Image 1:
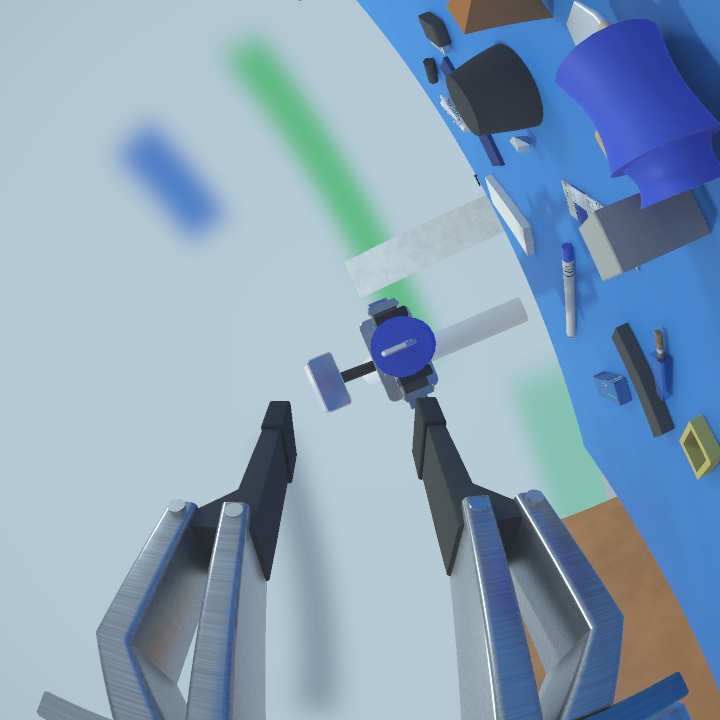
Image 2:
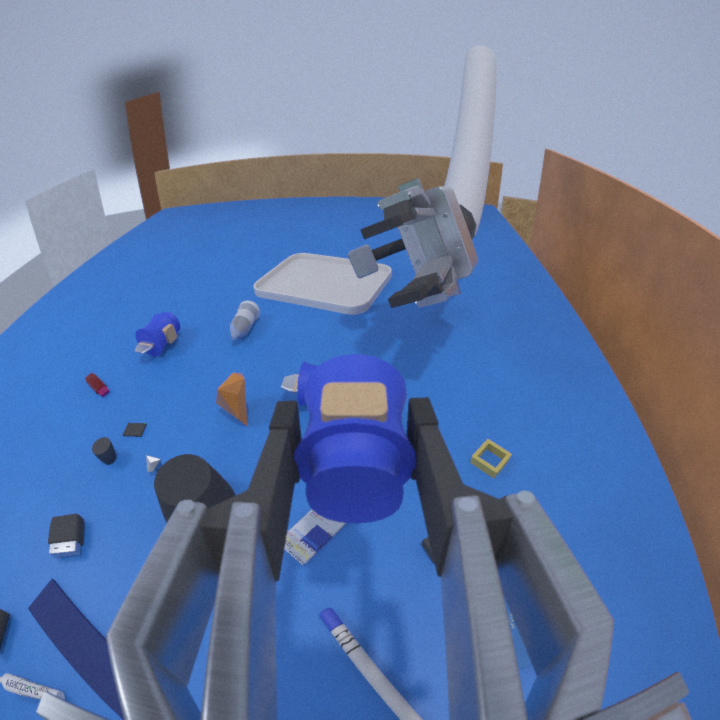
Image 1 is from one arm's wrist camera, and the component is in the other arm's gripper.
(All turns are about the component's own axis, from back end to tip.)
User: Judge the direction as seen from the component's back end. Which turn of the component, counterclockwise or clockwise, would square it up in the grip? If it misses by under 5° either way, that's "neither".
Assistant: neither
